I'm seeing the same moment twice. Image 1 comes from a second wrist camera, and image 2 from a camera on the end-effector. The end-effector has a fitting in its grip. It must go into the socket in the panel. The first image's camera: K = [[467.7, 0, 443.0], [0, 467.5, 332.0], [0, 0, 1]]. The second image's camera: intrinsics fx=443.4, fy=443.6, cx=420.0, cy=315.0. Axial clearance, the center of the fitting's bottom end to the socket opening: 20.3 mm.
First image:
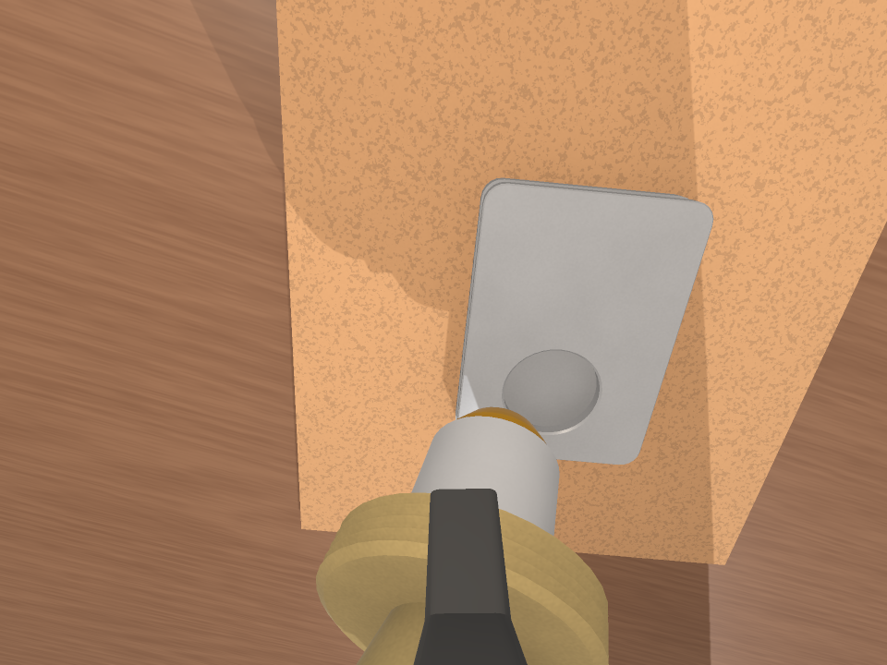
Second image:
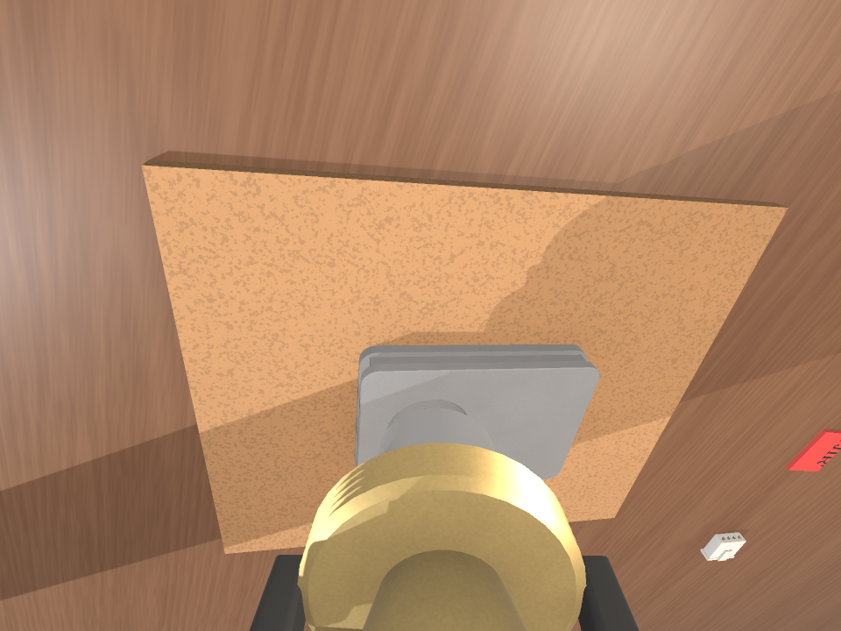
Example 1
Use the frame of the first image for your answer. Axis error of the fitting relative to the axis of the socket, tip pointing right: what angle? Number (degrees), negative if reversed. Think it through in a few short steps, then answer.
Tip at (499, 436)
10 mm back along its center line: (493, 463)
If it were straight, that would be at (502, 459)
The difference has a component of 10.4 px left
At about 3.72 px/mm, that's 10.4 / 3.72 = 2.8 mm
Its rear end leans asin(2.8 / 10) = 16° that way, so its tip points right
So: 16
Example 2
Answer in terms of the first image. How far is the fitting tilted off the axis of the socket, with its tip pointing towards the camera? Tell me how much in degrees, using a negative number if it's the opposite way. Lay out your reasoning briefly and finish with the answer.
Tip at (499, 436)
10 mm back along its center line: (493, 463)
If it were straight, that would be at (502, 459)
The difference has a component of 2.8 px away from the camera
At about 3.01 px/mm, that's 2.8 / 3.01 = 0.9 mm
Its rear end leans asin(0.9 / 10) = 5° that way, so its tip points towards the camera
So: 5
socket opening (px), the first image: (551, 394)
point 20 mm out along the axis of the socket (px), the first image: (564, 431)
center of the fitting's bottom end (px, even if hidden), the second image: (434, 439)
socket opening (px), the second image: (428, 431)
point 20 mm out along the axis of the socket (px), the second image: (438, 475)
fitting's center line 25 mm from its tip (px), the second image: (437, 494)
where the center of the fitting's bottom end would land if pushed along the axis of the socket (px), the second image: (423, 395)
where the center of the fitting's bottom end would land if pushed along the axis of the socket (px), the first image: (494, 399)
